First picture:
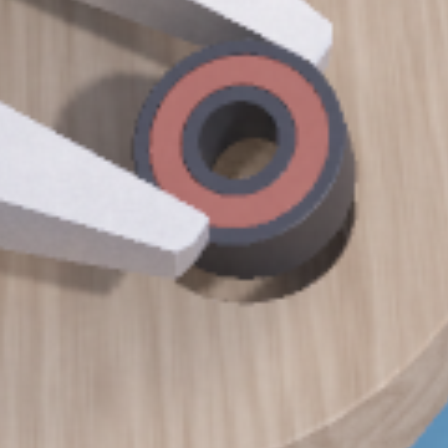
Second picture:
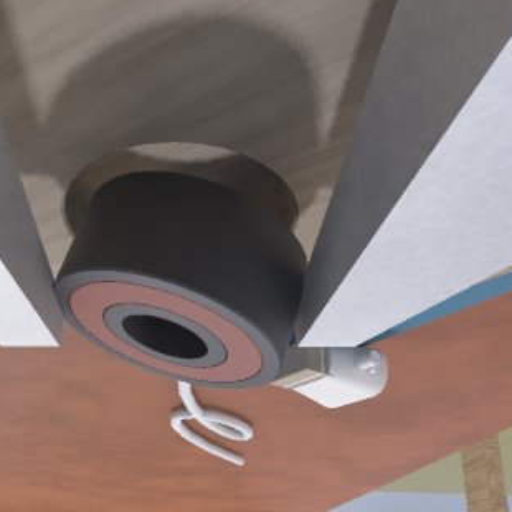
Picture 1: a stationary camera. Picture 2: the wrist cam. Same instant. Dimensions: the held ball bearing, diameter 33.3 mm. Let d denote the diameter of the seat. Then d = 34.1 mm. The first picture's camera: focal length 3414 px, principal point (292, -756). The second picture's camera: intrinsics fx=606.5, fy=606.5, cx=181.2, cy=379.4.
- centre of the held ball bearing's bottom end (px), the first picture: (251, 176)
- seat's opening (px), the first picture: (245, 208)
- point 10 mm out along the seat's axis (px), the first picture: (245, 169)
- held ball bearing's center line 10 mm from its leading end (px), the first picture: (242, 151)
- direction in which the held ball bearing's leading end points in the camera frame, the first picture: [0.13, 0.61, 0.78]
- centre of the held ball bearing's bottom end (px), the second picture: (196, 250)
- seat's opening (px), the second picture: (179, 223)
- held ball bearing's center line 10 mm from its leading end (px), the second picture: (174, 309)
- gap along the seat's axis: 5 mm
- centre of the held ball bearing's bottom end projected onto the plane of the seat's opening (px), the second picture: (196, 222)
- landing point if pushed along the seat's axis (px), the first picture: (251, 195)
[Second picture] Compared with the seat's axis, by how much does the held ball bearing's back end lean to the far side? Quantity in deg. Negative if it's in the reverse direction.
-1
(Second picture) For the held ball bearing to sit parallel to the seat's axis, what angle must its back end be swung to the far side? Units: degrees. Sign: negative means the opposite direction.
1
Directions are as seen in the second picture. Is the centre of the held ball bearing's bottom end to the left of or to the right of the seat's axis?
right
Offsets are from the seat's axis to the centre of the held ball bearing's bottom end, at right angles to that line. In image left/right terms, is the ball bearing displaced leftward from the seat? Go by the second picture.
No
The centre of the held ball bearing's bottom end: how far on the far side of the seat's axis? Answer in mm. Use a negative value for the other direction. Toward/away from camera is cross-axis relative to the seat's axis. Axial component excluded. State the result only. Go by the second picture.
0
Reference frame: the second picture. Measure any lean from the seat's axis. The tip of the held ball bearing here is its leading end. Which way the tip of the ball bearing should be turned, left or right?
It should be turned to the left.
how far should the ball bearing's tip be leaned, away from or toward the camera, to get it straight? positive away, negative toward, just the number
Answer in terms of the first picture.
-14°
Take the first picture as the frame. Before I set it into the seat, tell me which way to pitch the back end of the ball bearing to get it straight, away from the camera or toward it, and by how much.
Away from the camera by 14°
